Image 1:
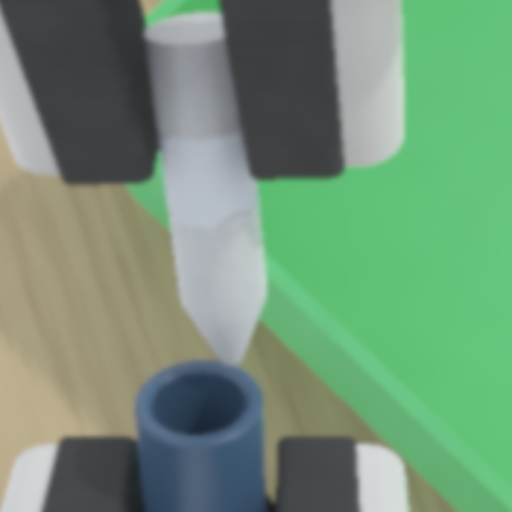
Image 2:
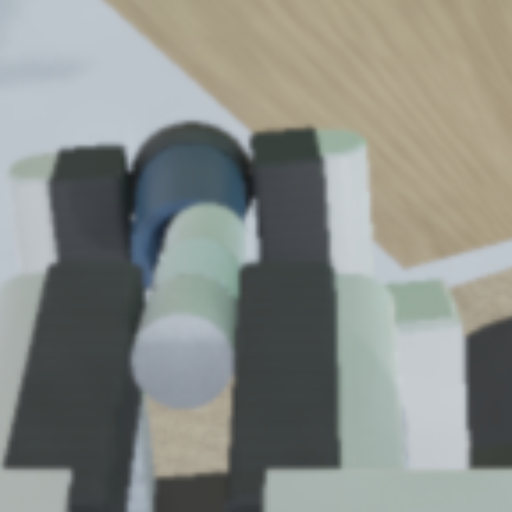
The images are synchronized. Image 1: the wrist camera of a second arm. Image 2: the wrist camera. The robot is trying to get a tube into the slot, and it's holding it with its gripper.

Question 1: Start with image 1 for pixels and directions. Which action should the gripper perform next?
Swing the tube's tail end 3° right and 6° to the near side, pivoting on its tip. Move the tube 4 mm left and 5 mm to the near side. Then guide it straight in.
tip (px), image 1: (231, 359)
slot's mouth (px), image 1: (198, 399)
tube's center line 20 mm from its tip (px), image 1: (213, 201)
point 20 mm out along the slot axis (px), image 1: (188, 248)
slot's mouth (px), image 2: (189, 254)
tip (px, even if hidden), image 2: (213, 217)
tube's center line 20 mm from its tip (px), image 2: (199, 282)
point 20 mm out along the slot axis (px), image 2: (186, 337)
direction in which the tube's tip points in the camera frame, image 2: [0.01, -0.19, 0.98]
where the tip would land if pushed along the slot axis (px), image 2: (213, 213)
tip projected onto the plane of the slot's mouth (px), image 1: (232, 368)
